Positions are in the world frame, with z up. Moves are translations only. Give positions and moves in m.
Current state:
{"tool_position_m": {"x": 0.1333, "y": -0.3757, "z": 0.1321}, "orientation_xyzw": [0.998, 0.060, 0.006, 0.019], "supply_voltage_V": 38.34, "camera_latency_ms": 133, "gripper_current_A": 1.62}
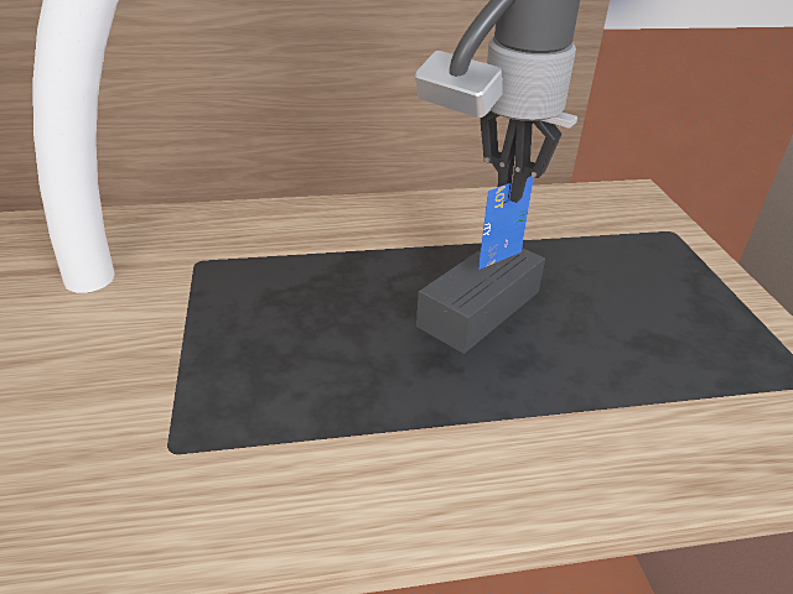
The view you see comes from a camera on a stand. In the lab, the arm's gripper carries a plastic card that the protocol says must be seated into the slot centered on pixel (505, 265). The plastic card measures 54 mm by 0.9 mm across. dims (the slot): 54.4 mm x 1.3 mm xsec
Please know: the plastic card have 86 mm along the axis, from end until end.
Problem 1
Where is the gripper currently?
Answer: {"x": 0.1333, "y": -0.3757, "z": 0.1321}
